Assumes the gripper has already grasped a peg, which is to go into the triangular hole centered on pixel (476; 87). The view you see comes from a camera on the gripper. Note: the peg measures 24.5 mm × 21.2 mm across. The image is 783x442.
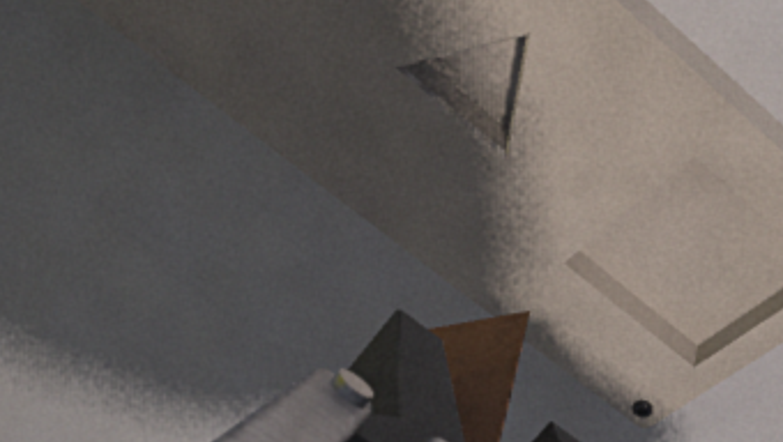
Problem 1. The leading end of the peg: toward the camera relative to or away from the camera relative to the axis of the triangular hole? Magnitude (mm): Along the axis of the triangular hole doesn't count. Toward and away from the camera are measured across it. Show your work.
Leading end at [478, 349], triangular hole at [476, 87]
Gap along the axis ≈ 49.1 mm
Pushed straight in, it lands at [535, 184]
Its miss has a component of 67.3 px away from the camera
Scale that way ≈ 4.34 px/mm
Offset = 67.3 / 4.34 = 15.5 mm
=> away, 15.5 mm

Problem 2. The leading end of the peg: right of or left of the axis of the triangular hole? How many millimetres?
right, 17.3 mm

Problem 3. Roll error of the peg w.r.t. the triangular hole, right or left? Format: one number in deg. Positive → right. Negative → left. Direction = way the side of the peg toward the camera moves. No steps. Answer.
0
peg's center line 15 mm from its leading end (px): [460, 412]
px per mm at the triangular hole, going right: 5.4
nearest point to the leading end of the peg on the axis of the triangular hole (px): [405, 246]
